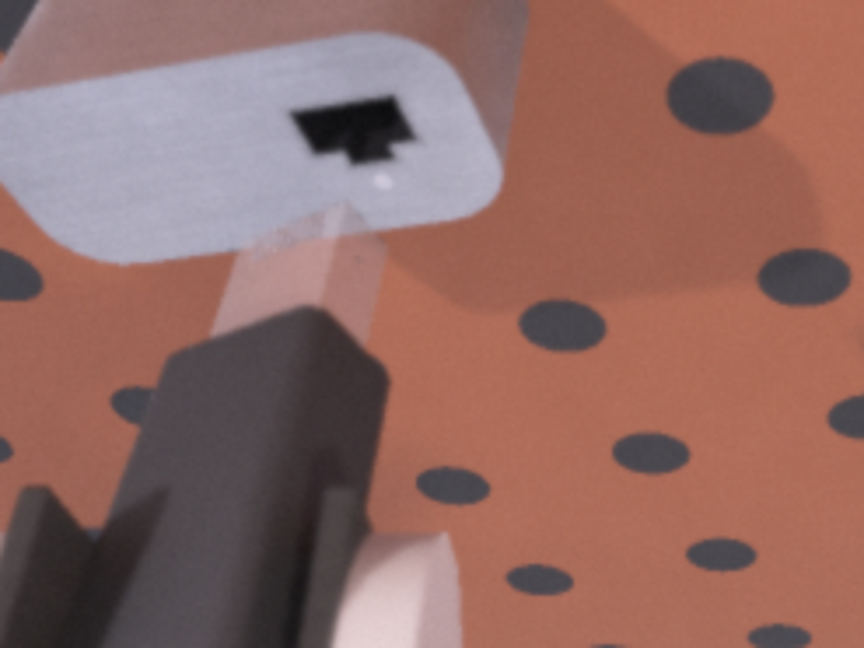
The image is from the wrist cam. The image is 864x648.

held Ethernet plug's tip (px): (316, 242)
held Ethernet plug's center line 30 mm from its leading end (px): (235, 525)
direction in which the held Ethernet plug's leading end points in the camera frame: [0.00, -0.62, 0.79]
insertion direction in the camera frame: [0.04, -0.69, 0.72]
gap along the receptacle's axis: 17.3 mm
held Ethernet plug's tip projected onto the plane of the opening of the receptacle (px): (354, 112)
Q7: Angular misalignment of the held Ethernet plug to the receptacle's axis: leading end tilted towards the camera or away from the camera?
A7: away
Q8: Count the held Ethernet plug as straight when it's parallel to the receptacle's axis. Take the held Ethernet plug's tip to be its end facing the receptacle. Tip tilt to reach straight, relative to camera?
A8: 6° toward the camera.
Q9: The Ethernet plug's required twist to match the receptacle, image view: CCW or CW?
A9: CW
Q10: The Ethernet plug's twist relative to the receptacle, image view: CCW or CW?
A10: CCW
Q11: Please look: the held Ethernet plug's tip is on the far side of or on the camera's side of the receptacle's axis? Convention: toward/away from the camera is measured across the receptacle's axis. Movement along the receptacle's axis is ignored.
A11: camera's side
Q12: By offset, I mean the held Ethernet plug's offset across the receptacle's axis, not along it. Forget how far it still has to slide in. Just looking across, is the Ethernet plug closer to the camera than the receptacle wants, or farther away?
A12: closer
